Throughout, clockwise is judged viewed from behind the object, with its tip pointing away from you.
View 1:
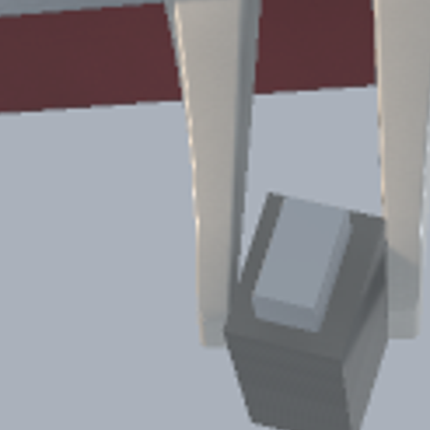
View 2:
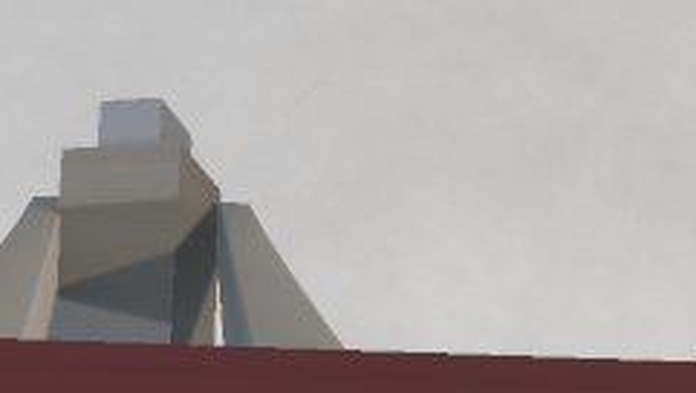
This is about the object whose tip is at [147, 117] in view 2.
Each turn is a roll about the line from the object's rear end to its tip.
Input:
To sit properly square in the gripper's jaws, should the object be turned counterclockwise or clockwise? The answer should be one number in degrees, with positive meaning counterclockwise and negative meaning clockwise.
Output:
-18
